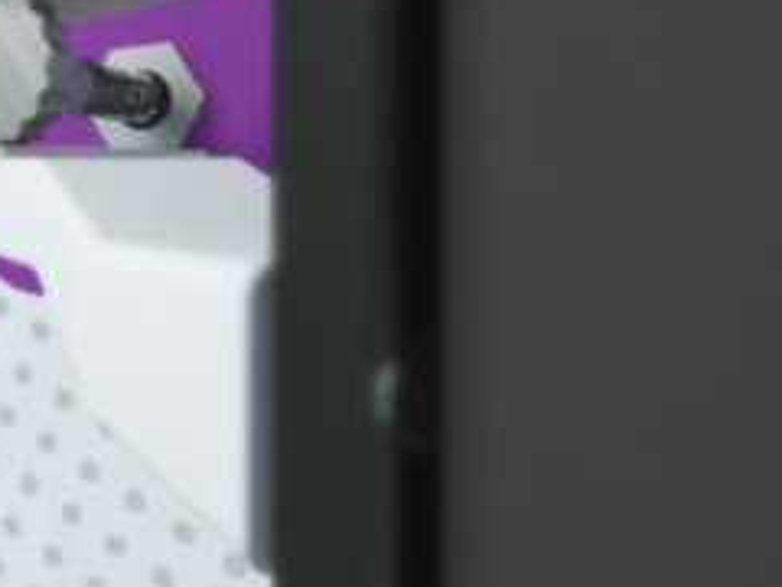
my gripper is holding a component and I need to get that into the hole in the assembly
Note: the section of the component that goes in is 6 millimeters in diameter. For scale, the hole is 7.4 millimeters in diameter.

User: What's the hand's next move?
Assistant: It's lined up and straight, so slide it straight in.
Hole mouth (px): (142, 100)
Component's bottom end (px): (136, 98)
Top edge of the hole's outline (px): (148, 70)
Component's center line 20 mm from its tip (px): (65, 84)
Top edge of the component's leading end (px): (141, 74)
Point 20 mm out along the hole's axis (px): (74, 87)
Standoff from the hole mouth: 2 mm
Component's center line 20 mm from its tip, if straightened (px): (66, 84)
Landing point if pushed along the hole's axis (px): (143, 99)
